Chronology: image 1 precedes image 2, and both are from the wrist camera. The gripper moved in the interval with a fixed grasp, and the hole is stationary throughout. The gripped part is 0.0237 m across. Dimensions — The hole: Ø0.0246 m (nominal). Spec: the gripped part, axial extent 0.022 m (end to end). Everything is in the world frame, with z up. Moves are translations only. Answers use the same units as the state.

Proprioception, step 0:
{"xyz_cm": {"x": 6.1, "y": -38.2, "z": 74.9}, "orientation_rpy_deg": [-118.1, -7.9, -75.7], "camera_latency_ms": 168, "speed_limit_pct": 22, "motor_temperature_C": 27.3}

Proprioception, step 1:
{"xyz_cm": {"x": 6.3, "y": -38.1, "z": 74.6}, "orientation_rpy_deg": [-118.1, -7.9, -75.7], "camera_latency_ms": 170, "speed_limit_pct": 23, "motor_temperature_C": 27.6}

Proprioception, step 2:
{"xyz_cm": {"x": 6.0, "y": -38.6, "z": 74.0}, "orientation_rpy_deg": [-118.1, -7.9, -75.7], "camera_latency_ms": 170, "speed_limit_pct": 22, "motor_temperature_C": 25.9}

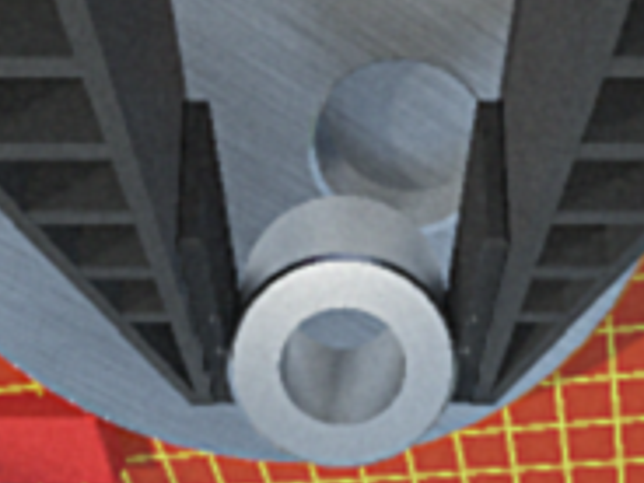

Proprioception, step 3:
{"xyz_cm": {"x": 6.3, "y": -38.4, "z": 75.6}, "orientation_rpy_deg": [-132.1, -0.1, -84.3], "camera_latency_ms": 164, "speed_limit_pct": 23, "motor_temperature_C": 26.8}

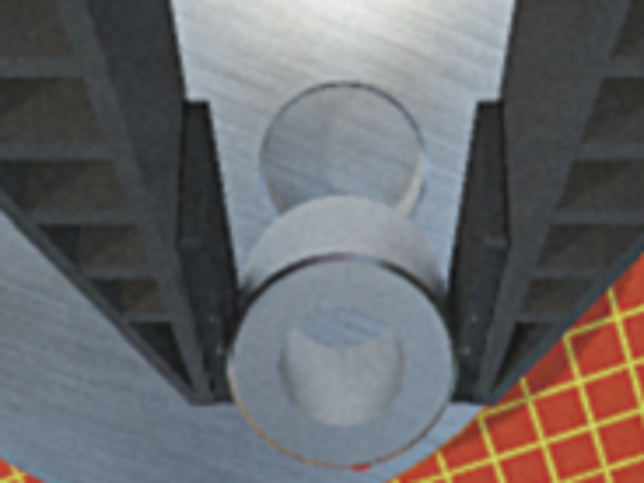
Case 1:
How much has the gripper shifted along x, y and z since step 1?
{"x": 0.0, "y": -0.3, "z": 1.0}
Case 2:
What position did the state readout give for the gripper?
{"x": 6.3, "y": -38.4, "z": 75.6}
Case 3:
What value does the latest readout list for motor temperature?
26.8 C
